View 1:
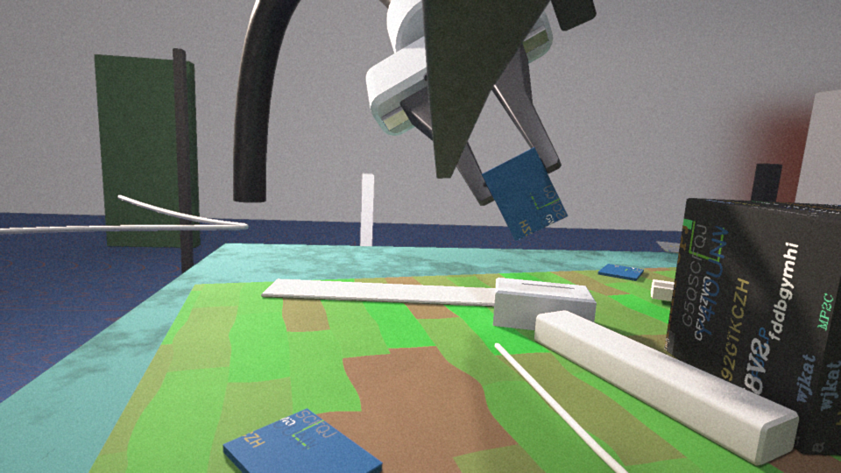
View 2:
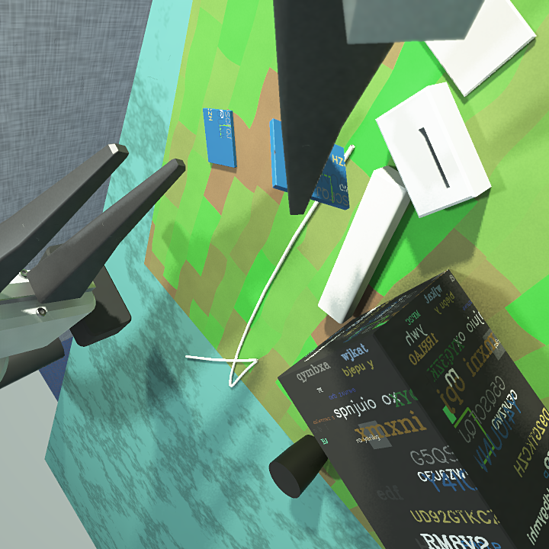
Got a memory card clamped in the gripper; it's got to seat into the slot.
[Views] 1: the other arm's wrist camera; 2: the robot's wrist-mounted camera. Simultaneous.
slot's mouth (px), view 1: (548, 286)
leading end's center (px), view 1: (541, 228)
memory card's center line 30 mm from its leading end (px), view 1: (509, 164)
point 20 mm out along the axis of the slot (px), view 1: (552, 244)
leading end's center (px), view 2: (344, 178)
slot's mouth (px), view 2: (434, 158)
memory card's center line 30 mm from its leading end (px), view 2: (277, 154)
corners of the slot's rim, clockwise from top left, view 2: (418, 129), (423, 126), (450, 187), (444, 189)
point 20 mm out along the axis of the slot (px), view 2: (407, 170)
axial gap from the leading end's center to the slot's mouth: 29 mm
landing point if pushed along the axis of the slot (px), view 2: (387, 161)
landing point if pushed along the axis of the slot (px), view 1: (534, 295)
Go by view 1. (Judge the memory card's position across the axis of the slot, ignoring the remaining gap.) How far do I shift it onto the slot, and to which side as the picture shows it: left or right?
5 mm to the right
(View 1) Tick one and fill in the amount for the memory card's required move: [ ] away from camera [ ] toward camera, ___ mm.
Away from camera, 19 mm
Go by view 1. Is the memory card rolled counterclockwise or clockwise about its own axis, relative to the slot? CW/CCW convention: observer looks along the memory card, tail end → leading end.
counterclockwise
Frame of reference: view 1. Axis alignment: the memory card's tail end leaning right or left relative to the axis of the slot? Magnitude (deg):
left, 30°
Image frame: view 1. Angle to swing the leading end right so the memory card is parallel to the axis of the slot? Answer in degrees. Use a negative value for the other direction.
-30
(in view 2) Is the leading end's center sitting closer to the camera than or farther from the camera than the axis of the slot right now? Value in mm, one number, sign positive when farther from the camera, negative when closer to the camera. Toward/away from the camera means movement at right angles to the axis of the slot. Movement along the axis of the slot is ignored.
18
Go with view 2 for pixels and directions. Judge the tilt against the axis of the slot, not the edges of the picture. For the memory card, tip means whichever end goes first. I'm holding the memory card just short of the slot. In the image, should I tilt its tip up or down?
Up
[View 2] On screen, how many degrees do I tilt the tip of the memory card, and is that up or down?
30°, up
